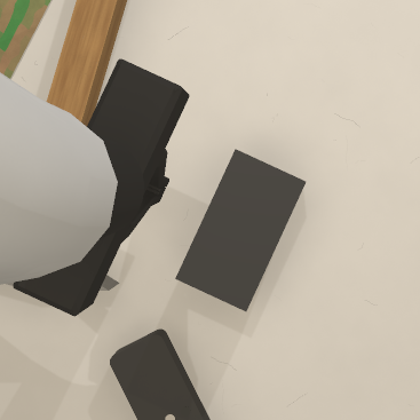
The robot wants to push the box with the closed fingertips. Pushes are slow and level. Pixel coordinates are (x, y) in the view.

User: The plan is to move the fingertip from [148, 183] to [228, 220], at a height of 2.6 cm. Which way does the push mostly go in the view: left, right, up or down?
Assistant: right

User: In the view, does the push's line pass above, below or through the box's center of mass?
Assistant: Through it

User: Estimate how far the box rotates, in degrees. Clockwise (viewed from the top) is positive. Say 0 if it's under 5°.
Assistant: 0
